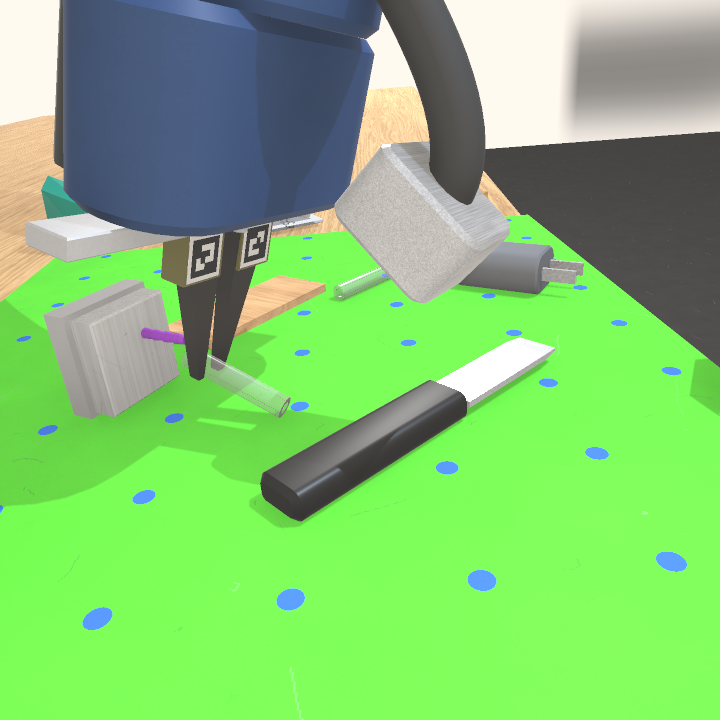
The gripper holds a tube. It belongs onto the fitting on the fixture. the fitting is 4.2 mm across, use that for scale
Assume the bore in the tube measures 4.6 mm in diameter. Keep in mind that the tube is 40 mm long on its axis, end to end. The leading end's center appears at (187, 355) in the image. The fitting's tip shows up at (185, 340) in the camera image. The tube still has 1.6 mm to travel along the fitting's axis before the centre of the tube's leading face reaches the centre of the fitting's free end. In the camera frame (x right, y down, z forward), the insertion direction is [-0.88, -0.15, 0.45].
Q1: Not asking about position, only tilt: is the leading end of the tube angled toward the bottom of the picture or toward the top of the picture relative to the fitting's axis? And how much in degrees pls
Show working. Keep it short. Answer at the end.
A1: Leading end at (187, 355)
30 mm back along its center line: (259, 394)
If it were straight, that would be at (256, 367)
The difference has a component of 25.9 px toward the bottom of the picture
At about 2.93 px/mm, that's 25.9 / 2.93 = 8.8 mm
Its rear end leans asin(8.8 / 30) = 17° that way, so its leading end points toward the top of the picture
So: 17 degrees up

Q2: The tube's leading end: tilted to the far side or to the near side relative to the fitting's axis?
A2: near side

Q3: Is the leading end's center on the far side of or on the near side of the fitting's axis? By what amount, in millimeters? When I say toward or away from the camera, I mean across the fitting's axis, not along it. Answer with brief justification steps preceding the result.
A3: Leading end at (187, 355), fitting at (185, 340)
Gap along the axis ≈ 1.6 mm
Pushed straight on, it lands at (184, 354)
Its miss has a component of 1.4 px to the far side
Scale that way ≈ 1.93 px/mm
Offset = 1.4 / 1.93 = 0.7 mm
So: 0.7 mm to the far side
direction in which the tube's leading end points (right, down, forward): [-0.88, -0.45, 0.16]
